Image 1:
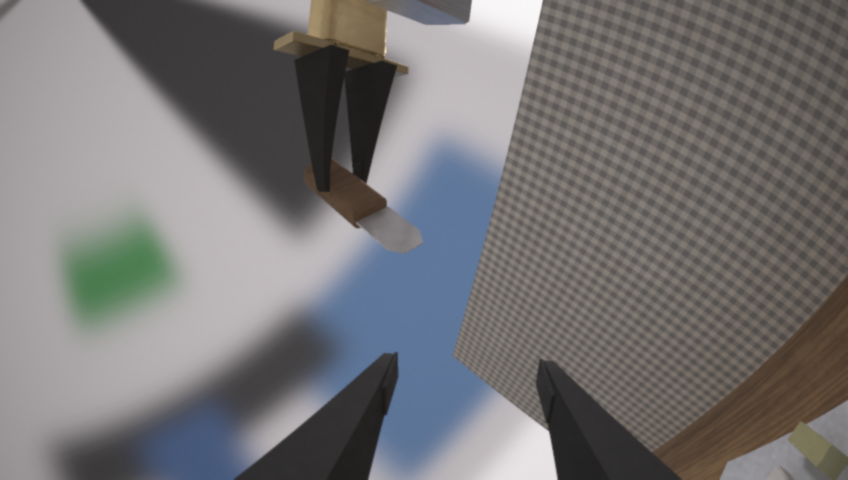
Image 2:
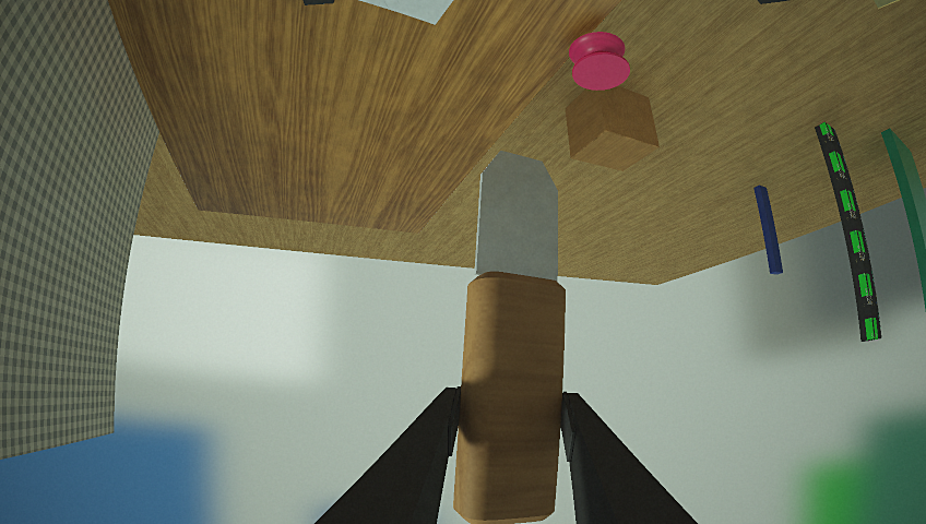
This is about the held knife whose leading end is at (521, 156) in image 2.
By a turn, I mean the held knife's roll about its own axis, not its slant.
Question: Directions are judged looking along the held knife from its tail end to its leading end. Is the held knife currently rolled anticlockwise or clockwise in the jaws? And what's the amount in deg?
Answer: 24.2 deg clockwise
